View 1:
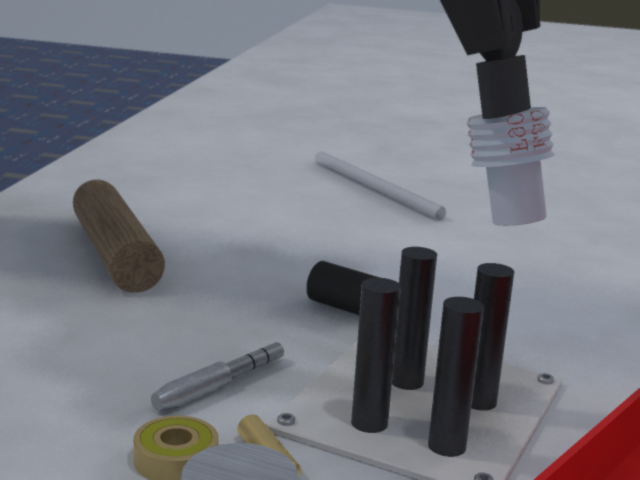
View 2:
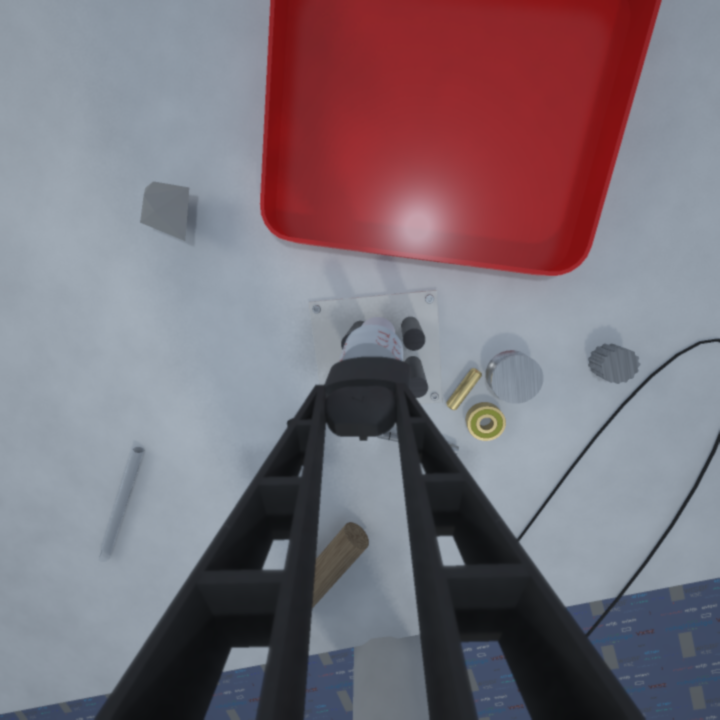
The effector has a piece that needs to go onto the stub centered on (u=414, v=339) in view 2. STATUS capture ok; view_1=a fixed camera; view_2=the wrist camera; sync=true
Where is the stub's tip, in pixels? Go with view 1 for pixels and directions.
x=463, y=304
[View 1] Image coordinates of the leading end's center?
x=519, y=220
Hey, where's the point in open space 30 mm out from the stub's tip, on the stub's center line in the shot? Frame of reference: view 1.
x=474, y=214
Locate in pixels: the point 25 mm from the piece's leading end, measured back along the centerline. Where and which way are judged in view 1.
x=510, y=142
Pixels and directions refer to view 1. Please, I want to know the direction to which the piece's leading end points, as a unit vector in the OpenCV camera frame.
[0.15, 0.97, 0.17]
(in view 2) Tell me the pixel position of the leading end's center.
x=377, y=332
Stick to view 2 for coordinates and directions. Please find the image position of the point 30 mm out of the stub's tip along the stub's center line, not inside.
x=417, y=351
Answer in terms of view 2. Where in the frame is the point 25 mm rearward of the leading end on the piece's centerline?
x=372, y=357
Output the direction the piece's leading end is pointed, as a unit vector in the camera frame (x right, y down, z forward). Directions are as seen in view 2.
[0.13, -0.50, 0.86]
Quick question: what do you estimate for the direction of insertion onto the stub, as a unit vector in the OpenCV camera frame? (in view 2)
[0.09, -0.25, 0.96]
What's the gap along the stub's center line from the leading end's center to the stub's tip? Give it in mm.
24.9 mm
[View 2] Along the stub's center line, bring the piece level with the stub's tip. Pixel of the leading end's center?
x=379, y=325
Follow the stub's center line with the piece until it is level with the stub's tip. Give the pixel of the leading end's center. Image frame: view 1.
x=510, y=292
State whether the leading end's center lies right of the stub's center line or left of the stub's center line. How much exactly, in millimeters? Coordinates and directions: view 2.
left, 19.2 mm
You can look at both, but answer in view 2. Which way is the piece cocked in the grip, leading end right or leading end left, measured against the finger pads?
right
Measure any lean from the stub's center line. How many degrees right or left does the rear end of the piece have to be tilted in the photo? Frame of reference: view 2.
3° right.
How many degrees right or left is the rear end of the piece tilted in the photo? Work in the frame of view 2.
3° left.
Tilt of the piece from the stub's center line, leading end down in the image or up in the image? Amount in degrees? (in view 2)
up, 15 deg
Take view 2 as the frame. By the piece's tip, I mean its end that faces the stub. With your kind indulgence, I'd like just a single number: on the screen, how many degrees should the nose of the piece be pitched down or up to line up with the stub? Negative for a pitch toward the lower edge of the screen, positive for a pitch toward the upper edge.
-15°
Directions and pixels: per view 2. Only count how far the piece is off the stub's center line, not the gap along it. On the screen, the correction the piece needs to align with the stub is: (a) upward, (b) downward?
(b) downward
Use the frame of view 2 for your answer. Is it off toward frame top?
Yes
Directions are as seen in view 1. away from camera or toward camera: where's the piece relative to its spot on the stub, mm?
away from camera, 15.2 mm
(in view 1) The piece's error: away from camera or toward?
Away from the camera.
